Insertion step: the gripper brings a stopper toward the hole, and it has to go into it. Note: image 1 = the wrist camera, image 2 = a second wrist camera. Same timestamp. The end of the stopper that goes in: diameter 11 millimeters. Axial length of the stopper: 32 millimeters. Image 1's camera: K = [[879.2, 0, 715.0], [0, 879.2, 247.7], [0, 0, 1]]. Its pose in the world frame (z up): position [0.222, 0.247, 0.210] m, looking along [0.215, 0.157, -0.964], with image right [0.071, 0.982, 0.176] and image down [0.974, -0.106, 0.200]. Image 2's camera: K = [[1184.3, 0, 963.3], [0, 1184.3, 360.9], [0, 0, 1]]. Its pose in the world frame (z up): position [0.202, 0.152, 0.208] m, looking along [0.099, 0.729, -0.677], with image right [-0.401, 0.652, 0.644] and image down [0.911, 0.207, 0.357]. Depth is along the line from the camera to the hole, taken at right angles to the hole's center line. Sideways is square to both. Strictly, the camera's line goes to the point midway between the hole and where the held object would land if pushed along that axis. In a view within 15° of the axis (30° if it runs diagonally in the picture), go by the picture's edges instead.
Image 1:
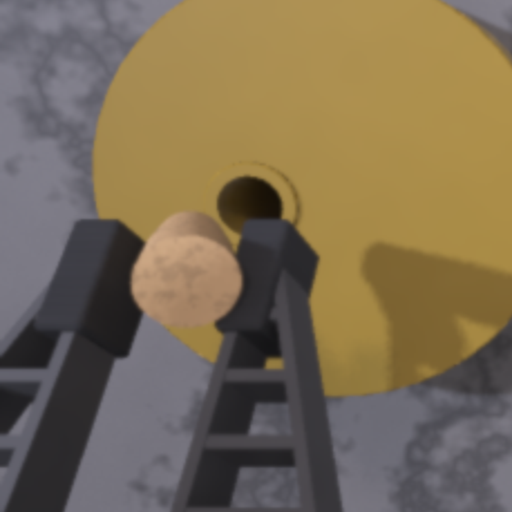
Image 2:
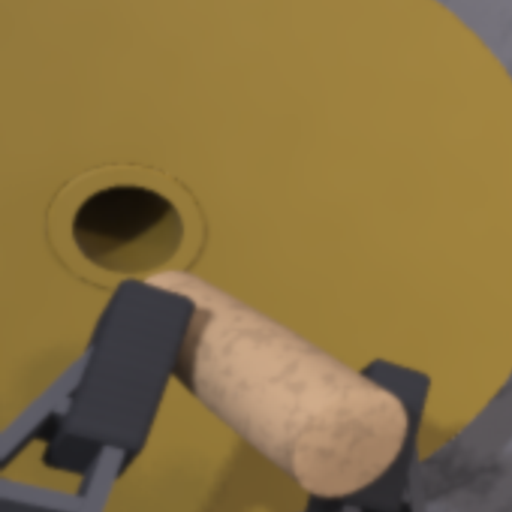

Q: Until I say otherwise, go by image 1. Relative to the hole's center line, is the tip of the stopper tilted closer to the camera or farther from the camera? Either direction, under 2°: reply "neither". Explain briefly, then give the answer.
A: Tip at [191, 239]
30 mm back along its center line: [188, 278]
If it were straight, that would be at [93, 286]
The difference has a component of 77.2 px closer to the camera
At about 8.39 px/mm, that's 77.2 / 8.39 = 9.2 mm
Its tail end leans asin(9.2 / 30) = 18° that way, so its tip points farther from the camera
Answer: Farther
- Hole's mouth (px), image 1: [250, 206]
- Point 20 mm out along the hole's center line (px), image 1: [209, 225]
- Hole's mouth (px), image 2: [129, 230]
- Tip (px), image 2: [168, 309]
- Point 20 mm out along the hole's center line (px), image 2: [158, 279]
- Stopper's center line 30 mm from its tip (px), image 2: [336, 432]
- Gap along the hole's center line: 27.6 mm
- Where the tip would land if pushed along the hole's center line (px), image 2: [126, 236]
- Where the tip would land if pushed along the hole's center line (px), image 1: [250, 211]

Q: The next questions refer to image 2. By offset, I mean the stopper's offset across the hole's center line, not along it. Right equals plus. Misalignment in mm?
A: -0.7 mm
